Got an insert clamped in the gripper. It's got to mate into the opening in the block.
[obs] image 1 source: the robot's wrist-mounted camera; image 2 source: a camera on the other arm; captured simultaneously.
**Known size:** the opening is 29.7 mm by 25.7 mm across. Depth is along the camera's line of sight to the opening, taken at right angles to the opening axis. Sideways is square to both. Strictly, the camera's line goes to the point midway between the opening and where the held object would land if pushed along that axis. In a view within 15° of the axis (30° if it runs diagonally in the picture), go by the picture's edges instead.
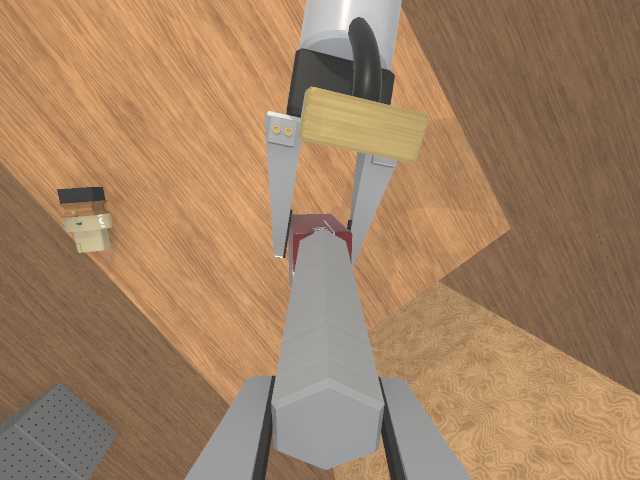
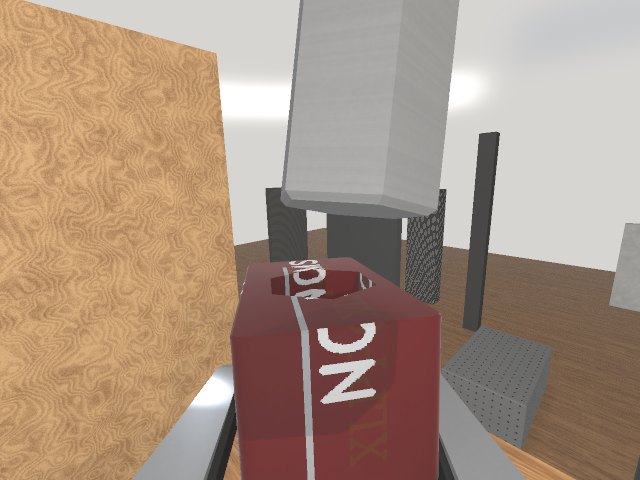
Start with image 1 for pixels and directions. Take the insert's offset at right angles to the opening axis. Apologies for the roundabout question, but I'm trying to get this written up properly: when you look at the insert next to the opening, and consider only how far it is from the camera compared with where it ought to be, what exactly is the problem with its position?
It's too close to the camera
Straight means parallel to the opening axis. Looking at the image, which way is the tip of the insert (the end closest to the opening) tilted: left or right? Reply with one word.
right
